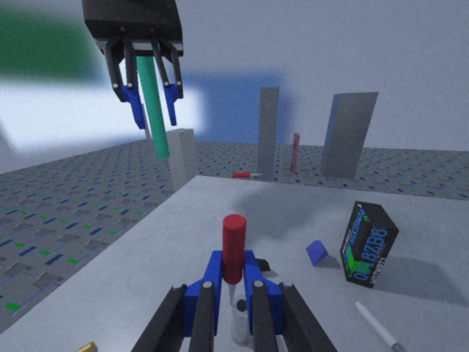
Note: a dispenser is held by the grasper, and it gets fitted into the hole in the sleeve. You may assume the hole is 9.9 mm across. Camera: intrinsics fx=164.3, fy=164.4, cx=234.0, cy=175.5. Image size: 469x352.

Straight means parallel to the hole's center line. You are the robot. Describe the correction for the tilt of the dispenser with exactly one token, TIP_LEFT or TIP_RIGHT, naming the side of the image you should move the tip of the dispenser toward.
TIP_RIGHT
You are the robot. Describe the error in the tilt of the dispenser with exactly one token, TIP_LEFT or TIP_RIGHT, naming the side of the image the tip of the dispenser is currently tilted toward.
TIP_LEFT
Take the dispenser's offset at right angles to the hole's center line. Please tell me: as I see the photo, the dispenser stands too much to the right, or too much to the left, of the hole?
Too much to the left
